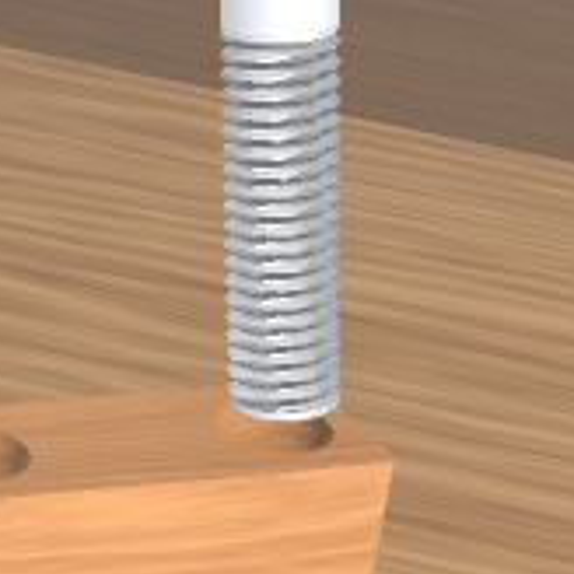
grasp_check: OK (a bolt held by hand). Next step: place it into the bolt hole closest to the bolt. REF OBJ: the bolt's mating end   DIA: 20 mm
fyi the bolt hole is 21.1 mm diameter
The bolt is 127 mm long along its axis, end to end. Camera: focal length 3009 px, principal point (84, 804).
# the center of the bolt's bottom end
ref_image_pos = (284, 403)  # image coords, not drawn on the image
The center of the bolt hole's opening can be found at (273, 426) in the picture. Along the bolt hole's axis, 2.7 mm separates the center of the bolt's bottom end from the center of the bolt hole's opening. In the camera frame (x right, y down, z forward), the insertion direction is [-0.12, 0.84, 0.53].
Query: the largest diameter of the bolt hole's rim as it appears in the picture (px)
122 px

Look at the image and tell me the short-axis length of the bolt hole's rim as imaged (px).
50 px

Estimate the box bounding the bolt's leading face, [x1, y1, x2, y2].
[231, 385, 336, 422]

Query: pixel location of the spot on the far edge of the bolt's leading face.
(287, 385)

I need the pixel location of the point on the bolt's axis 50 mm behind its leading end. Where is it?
(280, 117)

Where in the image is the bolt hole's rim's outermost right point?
(333, 435)

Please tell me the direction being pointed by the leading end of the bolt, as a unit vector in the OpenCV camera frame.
[0.04, 0.88, 0.47]

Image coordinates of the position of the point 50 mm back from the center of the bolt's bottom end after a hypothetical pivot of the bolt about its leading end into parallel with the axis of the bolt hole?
(330, 125)

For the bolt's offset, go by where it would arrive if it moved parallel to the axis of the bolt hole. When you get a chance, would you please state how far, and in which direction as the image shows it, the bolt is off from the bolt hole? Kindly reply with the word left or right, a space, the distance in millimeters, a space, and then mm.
right 1.2 mm

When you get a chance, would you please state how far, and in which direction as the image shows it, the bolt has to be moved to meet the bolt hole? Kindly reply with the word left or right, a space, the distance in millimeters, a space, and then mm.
left 1.2 mm

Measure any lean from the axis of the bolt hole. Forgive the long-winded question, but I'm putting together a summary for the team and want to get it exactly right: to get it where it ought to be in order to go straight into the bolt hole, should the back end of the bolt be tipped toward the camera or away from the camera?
Toward

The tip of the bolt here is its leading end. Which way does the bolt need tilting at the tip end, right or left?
Left

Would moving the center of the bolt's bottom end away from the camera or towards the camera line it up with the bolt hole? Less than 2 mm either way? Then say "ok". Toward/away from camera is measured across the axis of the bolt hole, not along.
towards

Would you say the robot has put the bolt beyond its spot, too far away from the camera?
Yes

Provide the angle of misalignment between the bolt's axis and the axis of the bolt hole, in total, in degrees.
10°
